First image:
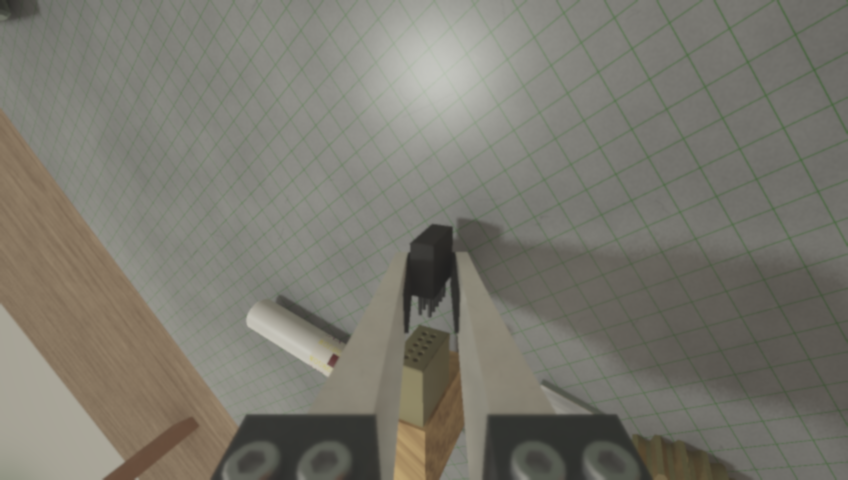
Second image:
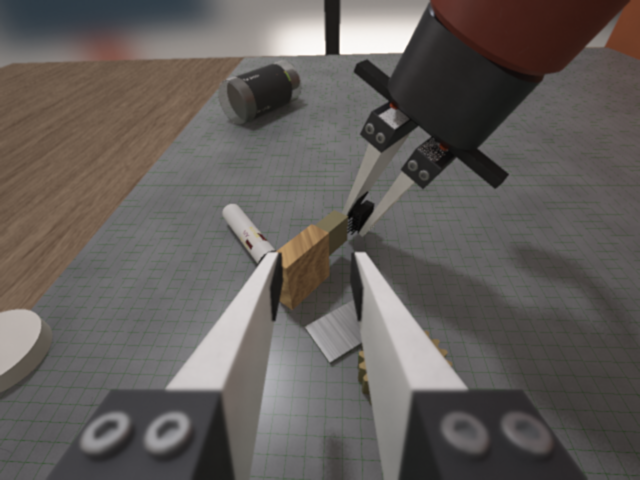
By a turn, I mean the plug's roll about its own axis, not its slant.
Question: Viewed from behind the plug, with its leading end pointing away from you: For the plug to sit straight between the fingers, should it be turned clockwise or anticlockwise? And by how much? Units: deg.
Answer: Anticlockwise, 22°
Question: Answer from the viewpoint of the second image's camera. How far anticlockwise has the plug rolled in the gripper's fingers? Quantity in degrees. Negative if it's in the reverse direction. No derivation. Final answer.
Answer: 22
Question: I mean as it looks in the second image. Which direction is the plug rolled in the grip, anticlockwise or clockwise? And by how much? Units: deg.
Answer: Anticlockwise, 22°
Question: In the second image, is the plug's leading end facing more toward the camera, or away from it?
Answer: Toward
